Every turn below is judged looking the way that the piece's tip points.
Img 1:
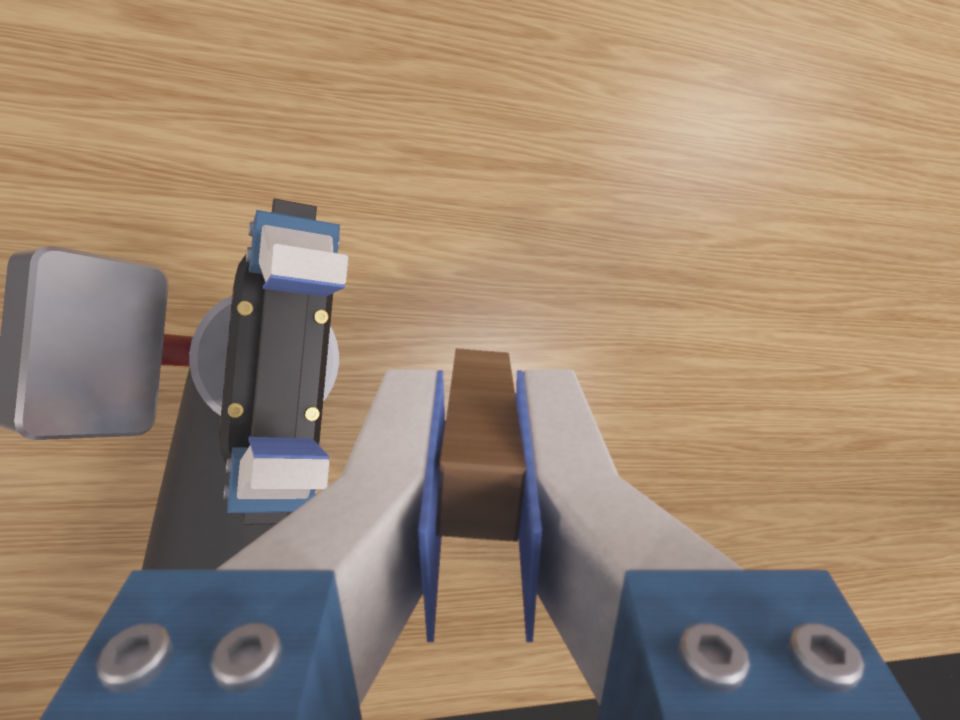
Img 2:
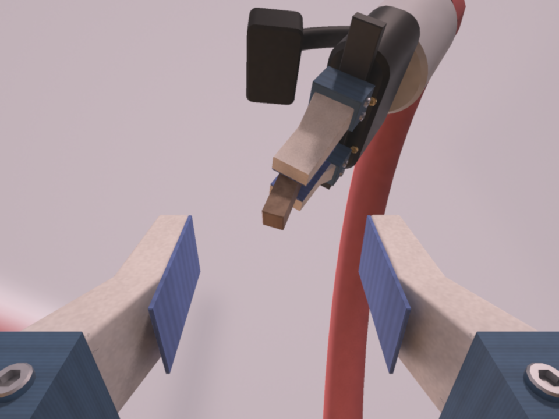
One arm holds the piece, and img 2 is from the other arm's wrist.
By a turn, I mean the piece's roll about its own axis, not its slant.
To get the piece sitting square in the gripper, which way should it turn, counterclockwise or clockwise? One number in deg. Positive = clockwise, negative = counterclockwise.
-5
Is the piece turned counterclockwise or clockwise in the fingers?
clockwise
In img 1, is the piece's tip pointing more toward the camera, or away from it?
away
